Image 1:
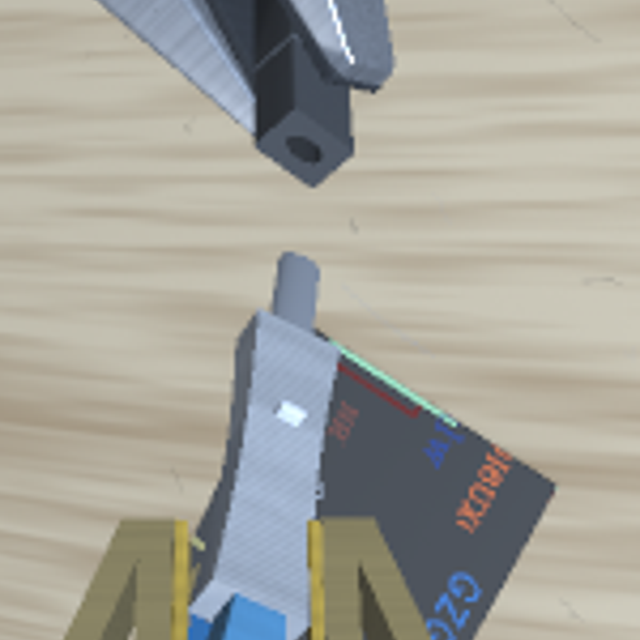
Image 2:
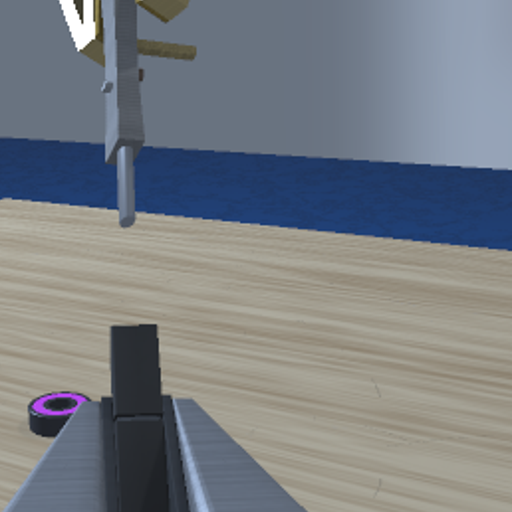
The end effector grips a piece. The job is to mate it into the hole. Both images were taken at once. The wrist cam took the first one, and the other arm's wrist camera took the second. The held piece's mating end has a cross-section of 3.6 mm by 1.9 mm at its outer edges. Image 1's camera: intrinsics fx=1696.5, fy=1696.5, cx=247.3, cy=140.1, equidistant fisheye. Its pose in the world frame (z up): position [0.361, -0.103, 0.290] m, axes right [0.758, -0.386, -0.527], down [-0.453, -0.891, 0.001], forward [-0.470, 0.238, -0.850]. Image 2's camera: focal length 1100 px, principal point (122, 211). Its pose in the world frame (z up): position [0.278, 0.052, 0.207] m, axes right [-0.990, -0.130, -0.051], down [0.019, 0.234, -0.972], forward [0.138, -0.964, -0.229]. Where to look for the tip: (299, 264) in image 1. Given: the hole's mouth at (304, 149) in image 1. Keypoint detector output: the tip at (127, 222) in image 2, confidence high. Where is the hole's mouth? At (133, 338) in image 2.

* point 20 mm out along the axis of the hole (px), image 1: (309, 304)
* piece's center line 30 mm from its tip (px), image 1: (261, 533)
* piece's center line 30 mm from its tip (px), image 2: (119, 27)
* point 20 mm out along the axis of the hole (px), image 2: (125, 200)
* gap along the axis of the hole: 16 mm
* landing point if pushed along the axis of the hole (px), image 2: (133, 335)
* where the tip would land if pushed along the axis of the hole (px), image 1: (296, 143)
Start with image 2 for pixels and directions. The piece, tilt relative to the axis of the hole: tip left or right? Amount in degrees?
left, 0.8 deg
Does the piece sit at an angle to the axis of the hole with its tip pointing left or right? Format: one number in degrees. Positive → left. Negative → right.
0.8
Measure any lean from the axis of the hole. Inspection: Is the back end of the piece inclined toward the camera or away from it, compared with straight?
The back end is inclined 7.4° toward the camera.
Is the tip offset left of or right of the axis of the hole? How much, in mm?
0 mm
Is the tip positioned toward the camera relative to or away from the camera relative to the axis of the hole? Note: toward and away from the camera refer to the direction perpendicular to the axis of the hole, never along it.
toward
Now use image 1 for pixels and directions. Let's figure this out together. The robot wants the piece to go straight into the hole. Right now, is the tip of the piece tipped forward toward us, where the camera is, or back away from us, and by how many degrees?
Back away from us, 4.9 degrees.
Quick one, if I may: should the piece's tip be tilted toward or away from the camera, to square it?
Toward
